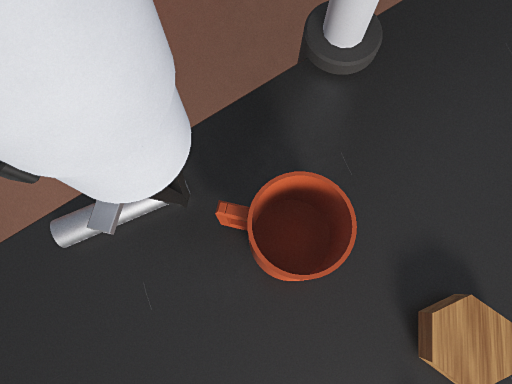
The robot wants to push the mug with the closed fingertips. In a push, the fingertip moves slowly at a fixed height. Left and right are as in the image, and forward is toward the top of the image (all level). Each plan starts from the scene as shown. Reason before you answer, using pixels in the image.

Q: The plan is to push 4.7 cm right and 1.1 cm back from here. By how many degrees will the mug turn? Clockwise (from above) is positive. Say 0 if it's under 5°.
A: Center of mass: [288, 231]
Path: [178, 198] to [231, 211]
The line of the push goes through the center of mass.
That leaves almost no lever to turn it.
Answer: 0

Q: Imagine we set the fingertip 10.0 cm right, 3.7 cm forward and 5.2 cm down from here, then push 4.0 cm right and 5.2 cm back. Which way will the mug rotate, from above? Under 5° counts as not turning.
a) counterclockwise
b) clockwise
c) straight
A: Center of mass: [288, 231]
Path: [287, 175] to [328, 225]
Looking along the push, its line passes 3.9 cm left of the center of mass.
Pushing on the left turns it clockwise.
Answer: b

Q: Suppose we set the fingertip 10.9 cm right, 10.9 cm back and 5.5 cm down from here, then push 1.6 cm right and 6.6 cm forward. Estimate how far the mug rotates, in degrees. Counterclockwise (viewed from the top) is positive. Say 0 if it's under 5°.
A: Center of mass: [288, 231]
Path: [300, 325] to [314, 253]
Looking along the push, its line passes 3.1 cm right of the center of mass.
Pushing on the right turns it counterclockwise.
Answer: 31
